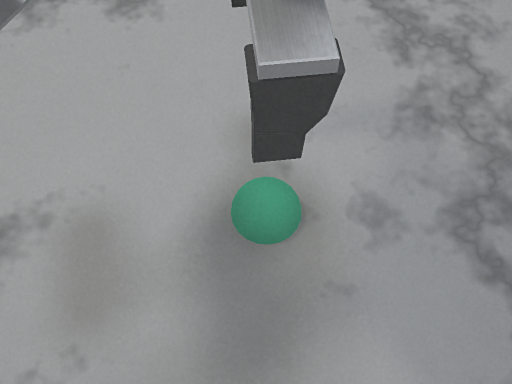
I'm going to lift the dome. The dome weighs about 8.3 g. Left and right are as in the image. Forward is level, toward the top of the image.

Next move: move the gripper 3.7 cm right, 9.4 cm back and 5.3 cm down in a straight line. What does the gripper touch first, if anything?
Nothing
